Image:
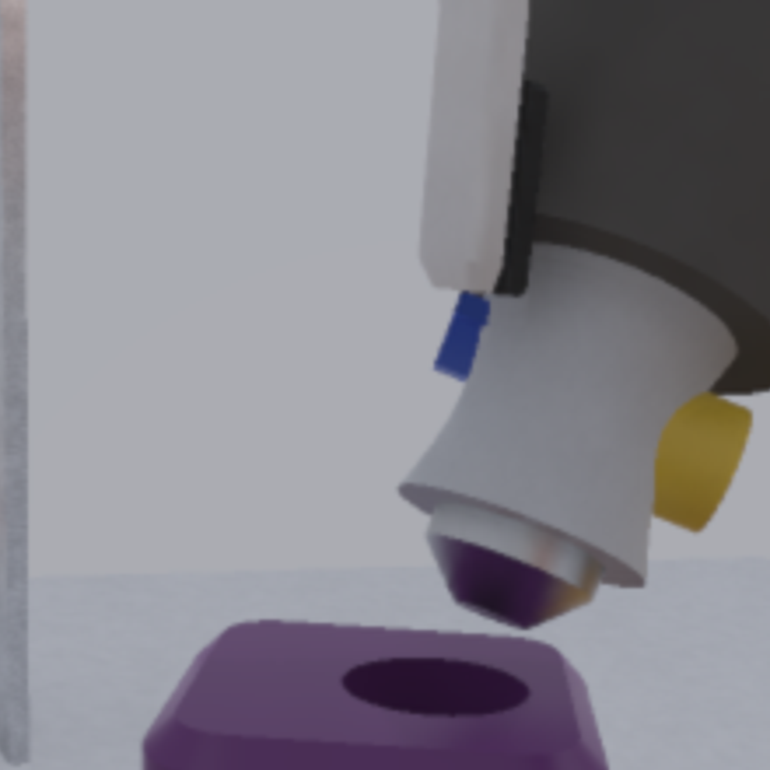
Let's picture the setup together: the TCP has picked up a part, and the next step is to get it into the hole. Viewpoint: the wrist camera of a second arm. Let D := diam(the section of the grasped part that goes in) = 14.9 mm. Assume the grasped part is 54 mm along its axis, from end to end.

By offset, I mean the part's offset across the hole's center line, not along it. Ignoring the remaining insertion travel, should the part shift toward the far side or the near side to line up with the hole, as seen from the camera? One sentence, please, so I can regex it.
It should shift toward the near side.
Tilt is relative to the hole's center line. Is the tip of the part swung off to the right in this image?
No.
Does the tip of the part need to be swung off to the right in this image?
Yes.
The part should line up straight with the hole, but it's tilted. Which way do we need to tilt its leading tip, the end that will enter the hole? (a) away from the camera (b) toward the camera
a
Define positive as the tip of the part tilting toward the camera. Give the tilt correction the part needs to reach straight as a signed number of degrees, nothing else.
-20
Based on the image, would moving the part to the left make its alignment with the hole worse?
No
